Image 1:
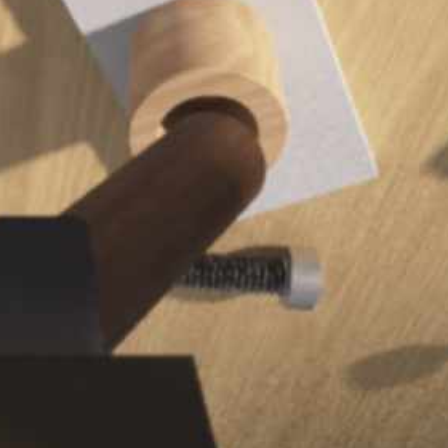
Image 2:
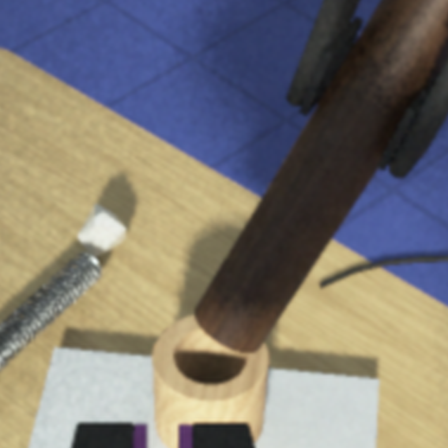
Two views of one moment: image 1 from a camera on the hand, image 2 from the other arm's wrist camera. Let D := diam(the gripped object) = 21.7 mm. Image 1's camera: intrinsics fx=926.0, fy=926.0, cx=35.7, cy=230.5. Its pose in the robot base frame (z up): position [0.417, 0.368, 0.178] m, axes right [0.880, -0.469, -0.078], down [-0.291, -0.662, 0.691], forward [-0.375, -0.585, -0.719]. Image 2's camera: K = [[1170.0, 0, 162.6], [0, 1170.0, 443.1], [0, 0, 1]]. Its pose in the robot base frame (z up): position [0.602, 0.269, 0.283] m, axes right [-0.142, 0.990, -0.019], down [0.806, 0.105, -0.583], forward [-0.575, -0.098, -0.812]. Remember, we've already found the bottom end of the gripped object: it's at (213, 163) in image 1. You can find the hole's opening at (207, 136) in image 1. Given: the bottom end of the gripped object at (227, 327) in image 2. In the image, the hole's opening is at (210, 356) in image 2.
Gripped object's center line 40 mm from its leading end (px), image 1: (123, 245)
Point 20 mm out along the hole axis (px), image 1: (213, 197)
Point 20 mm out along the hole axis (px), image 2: (211, 310)
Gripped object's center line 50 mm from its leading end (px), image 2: (319, 182)
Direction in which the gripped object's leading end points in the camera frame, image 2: [-0.44, 0.70, 0.57]
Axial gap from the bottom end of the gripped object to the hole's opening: 16 mm
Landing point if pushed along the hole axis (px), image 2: (226, 363)
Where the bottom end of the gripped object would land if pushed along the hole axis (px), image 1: (209, 115)

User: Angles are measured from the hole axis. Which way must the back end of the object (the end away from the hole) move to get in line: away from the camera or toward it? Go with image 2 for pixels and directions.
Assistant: Toward it

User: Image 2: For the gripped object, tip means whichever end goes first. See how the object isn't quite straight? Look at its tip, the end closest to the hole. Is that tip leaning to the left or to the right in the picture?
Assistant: Left

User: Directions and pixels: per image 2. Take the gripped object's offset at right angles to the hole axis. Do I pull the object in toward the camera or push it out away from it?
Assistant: Push it out away from the camera, 3 mm.

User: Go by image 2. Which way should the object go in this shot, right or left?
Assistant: It should go left.

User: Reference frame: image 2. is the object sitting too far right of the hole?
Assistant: yes
